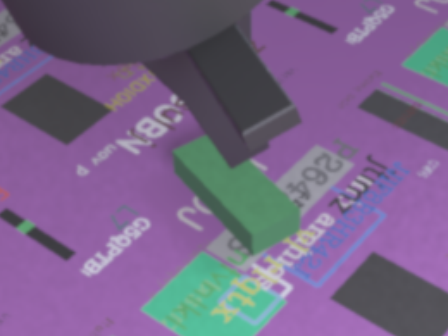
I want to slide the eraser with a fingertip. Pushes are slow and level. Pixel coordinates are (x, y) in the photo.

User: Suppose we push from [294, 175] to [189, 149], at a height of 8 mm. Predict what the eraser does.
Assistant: It slides, and turns counterclockwise by about 25° (seen from above).
